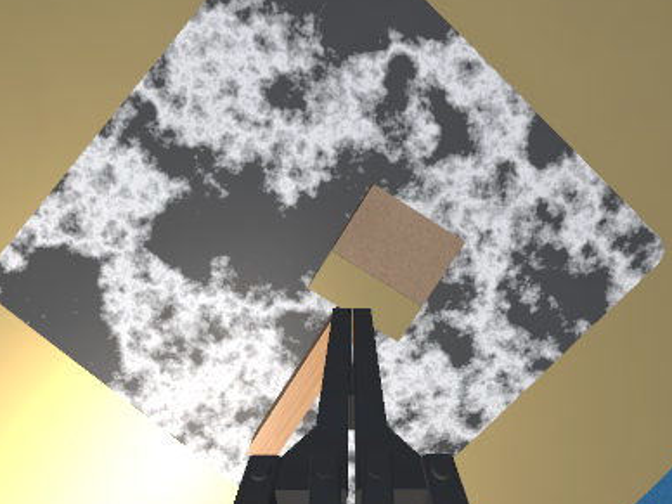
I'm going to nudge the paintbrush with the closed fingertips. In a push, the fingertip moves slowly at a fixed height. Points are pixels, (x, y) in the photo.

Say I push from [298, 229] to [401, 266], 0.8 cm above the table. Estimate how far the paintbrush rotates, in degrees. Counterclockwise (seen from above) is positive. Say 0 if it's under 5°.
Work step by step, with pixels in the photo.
In the photo, it goes mostly right.
The center of mass is at [356, 306].
The push's line passes above the center of mass.
Pushing right, above the center of mass, turns it clockwise.
Answer: -27
